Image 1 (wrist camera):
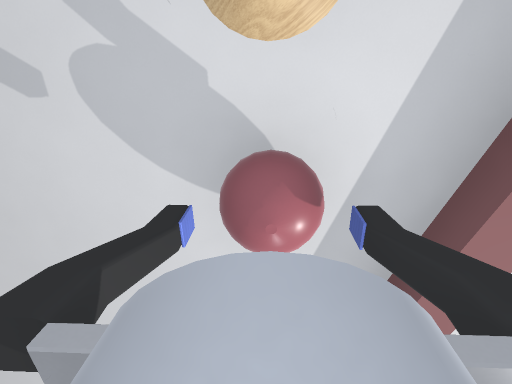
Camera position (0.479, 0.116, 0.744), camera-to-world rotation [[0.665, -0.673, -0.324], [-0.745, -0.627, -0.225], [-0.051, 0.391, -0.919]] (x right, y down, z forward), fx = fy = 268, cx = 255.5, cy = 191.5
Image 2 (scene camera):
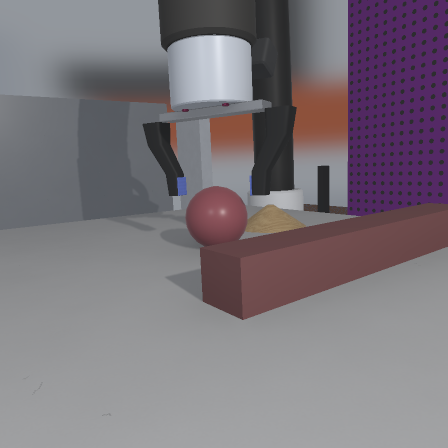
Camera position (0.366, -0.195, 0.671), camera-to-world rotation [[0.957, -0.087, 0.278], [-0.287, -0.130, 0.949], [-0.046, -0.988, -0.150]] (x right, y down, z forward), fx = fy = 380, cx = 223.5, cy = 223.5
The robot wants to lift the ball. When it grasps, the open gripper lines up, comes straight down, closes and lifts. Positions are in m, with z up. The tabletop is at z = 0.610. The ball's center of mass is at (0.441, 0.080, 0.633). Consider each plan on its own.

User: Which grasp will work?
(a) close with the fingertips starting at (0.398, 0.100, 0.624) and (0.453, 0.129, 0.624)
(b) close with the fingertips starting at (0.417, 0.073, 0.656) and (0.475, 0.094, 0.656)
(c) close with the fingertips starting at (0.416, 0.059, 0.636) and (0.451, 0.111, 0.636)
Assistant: (c)

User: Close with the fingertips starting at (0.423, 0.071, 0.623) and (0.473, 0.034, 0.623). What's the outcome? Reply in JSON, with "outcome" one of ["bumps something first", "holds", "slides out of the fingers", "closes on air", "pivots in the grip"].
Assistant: {"outcome": "bumps something first"}

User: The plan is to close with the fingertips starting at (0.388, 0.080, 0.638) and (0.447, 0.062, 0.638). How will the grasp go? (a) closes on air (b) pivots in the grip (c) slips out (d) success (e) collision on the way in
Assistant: e

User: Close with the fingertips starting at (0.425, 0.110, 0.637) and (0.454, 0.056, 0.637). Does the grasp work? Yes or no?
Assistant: Yes

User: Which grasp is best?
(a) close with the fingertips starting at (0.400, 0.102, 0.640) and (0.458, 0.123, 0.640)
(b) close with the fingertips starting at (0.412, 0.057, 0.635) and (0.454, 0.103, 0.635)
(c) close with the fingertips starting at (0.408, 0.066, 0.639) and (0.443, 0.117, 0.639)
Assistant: (b)

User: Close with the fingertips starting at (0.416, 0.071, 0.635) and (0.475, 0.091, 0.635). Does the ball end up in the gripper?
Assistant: Yes.
